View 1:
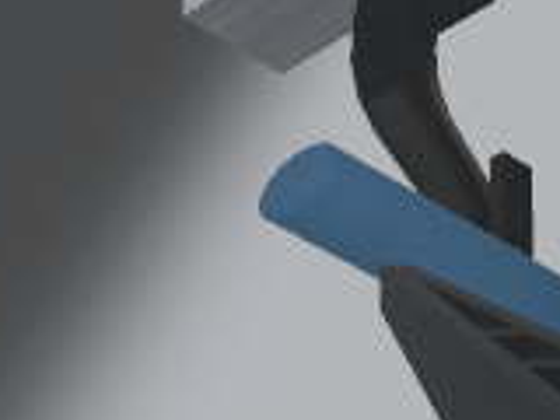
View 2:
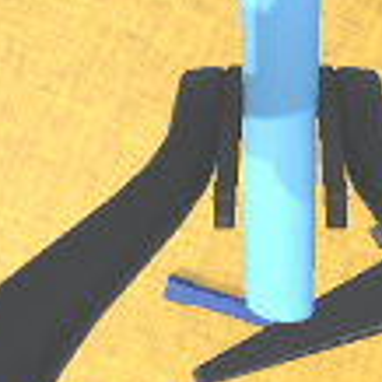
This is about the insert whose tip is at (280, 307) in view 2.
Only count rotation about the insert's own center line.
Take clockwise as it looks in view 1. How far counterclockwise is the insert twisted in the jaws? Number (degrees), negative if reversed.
13
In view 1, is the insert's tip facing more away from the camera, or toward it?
toward
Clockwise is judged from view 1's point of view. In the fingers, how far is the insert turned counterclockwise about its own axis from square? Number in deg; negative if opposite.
13
